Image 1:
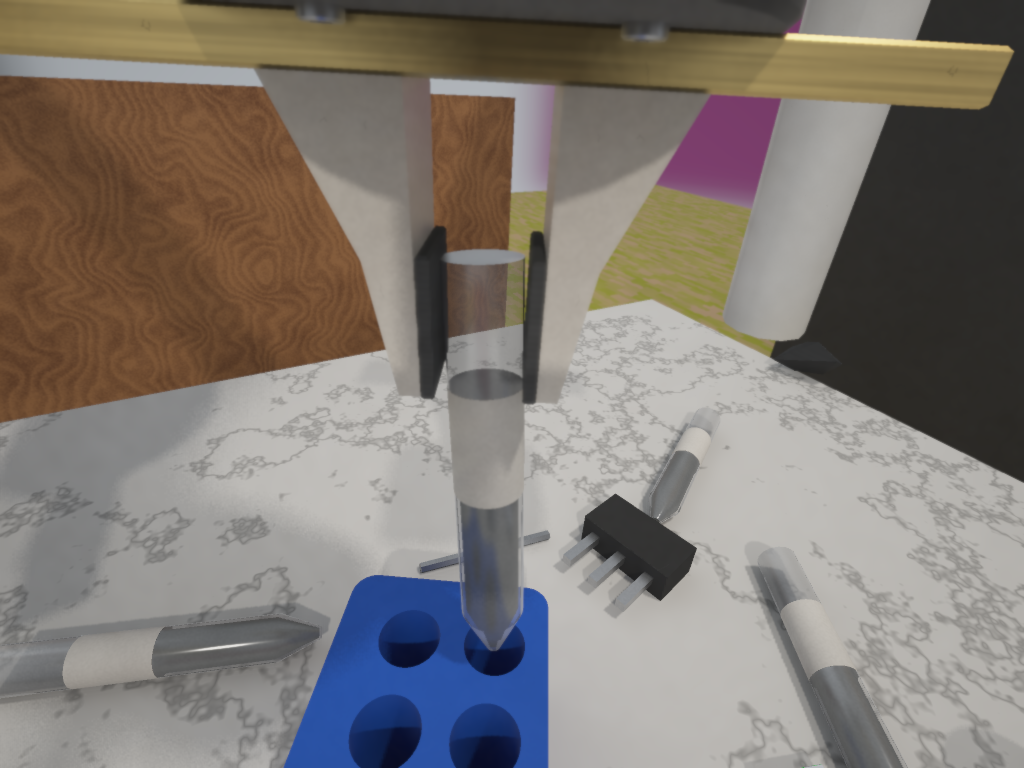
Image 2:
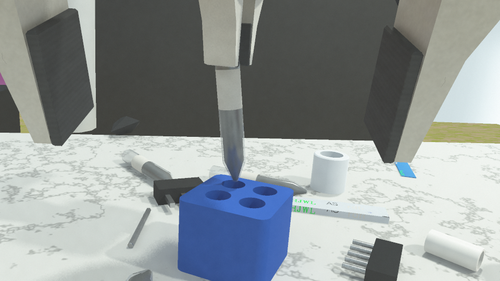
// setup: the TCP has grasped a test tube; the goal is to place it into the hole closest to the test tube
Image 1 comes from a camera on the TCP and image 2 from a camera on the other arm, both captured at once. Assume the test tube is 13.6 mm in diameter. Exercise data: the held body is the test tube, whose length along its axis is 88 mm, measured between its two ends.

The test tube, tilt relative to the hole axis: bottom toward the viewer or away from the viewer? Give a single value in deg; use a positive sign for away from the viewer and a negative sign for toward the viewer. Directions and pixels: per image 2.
0.7
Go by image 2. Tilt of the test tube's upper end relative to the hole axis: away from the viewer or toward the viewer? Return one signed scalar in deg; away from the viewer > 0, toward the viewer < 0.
-0.7
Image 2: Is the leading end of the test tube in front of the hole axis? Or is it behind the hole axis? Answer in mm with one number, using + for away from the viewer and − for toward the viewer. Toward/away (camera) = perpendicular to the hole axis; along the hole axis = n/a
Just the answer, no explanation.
-0.7
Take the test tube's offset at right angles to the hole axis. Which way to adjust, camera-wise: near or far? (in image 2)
Far.
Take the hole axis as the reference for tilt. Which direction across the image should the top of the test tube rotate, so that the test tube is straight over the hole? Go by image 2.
Right
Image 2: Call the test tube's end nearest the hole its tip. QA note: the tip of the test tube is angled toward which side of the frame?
Right
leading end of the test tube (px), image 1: x=493, y=644
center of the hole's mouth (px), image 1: x=494, y=645
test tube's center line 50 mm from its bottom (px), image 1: x=488, y=460
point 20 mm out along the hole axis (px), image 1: x=497, y=590
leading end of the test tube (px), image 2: x=235, y=180
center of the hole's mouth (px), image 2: x=233, y=184
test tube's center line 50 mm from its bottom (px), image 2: x=229, y=97
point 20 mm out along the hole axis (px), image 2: x=235, y=152
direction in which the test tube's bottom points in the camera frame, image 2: [0.06, 0.96, 0.26]
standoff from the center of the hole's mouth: 2.4 mm
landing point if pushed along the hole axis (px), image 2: x=235, y=184
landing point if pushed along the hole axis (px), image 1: x=493, y=650
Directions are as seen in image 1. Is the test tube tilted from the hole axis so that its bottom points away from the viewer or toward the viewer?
toward
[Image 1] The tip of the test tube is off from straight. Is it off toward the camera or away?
toward
